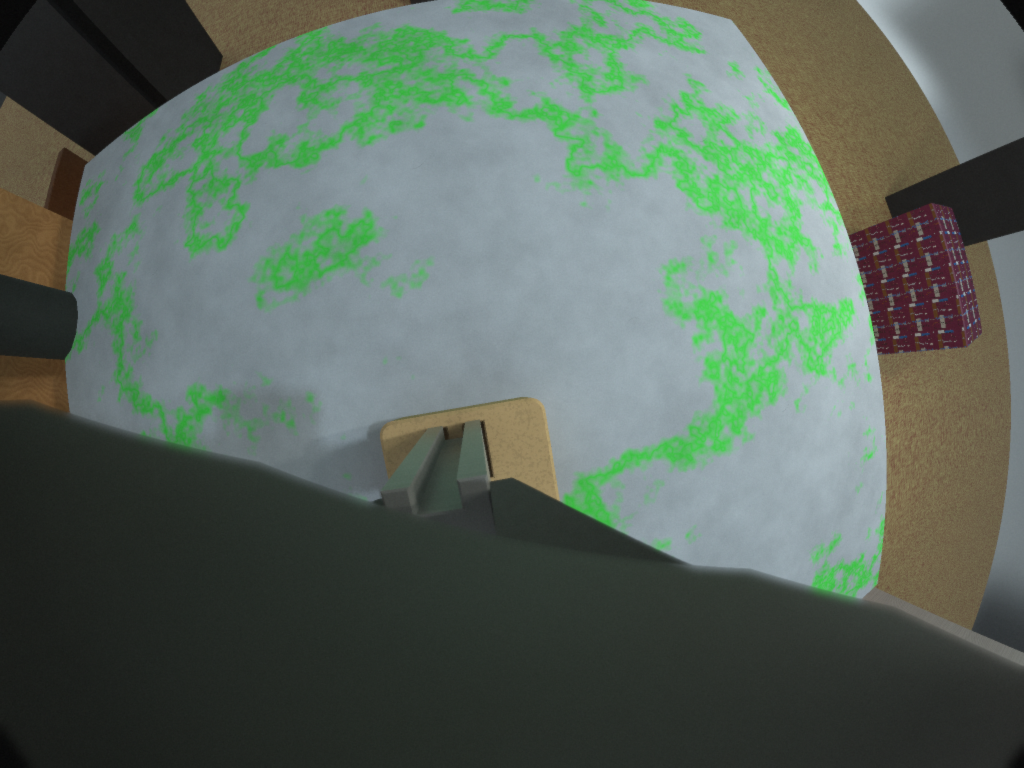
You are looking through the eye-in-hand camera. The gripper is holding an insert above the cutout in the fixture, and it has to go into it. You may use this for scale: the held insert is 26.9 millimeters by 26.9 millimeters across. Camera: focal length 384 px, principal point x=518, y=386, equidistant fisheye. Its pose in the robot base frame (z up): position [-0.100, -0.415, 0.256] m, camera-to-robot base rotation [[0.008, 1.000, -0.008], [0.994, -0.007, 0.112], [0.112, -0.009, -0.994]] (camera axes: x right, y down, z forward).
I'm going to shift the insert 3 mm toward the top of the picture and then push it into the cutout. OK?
No. That move goes the wrong way. Swing the insert's tail end 3° toward the top of the picture, pivoting on its tip. Shift the insert 3 mm toward the bottom of the picture. Then slide it straight in.
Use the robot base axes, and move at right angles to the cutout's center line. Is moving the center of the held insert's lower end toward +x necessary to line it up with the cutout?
Yes
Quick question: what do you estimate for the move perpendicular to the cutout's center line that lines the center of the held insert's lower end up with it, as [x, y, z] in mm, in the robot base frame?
[3.0, 0.5, 0.0]
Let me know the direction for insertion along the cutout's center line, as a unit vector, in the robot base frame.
[0.00, 0.00, -1.00]
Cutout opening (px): x=459, y=454
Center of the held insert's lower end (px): x=458, y=449
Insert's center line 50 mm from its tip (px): x=454, y=475
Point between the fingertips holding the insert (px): x=448, y=507
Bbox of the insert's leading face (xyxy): [430, 422, 486, 475]
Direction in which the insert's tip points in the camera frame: [-0.12, -0.04, 0.99]
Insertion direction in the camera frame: [-0.11, 0.01, 0.99]
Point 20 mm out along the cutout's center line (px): x=458, y=461
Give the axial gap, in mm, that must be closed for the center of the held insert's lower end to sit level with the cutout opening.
Unclear when looking along the axis: about 0 to 6 mm. A look from the side would settle it.
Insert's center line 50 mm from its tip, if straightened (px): x=453, y=468
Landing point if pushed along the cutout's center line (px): x=458, y=448
